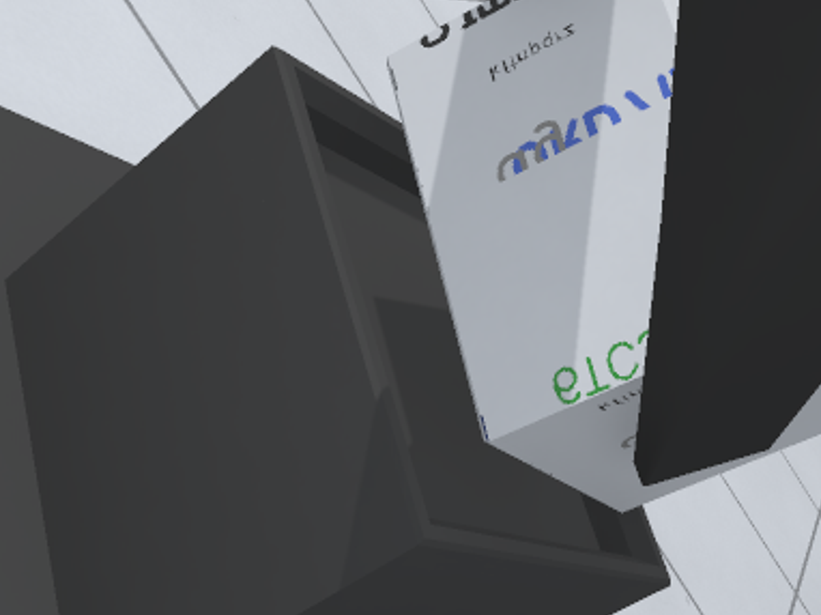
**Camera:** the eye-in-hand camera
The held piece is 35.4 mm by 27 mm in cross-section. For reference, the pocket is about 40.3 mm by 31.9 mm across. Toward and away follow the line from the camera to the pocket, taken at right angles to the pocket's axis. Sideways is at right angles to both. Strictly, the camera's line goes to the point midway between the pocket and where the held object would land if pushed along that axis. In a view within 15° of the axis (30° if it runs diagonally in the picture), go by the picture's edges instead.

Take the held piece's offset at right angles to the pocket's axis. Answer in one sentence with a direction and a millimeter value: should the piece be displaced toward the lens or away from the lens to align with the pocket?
It should be displaced 2.3 mm away from the lens.
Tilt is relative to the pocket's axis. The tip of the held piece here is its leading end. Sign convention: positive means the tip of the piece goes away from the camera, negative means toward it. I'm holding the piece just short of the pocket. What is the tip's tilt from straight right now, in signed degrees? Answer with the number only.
-6
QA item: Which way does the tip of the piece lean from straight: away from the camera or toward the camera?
The tip leans 6° toward the camera.
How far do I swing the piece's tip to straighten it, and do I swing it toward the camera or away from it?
6°, away from the camera
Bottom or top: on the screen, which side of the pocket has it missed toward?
top
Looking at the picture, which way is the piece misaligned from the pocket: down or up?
Up
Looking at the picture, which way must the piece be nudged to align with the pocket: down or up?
Down
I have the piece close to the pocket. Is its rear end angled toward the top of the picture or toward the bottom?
Bottom
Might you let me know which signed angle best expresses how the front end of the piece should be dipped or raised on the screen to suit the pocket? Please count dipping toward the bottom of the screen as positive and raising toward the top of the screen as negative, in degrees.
+8°
